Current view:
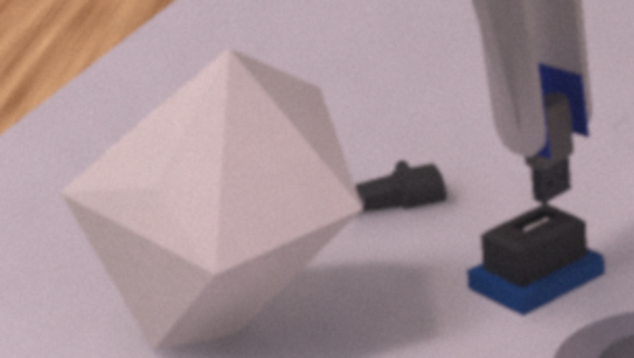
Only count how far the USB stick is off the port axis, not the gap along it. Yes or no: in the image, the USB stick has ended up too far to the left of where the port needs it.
No
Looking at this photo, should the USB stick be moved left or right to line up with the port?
It should be moved left.
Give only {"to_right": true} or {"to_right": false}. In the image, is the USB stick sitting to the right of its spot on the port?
{"to_right": true}
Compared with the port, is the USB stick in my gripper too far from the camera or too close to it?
It's too far from the camera.
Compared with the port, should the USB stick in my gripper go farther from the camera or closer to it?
It should go closer to the camera.
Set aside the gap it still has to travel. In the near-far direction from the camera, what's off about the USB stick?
It's too far from the camera.
